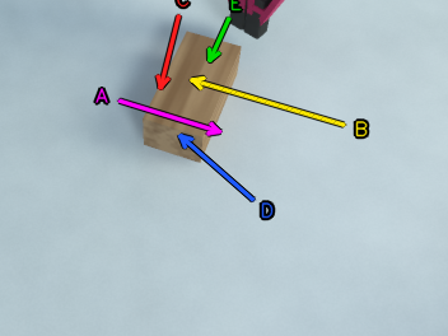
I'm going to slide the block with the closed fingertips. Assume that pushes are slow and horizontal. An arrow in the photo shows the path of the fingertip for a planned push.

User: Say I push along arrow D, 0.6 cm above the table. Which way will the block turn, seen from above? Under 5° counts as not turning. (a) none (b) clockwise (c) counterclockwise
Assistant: b
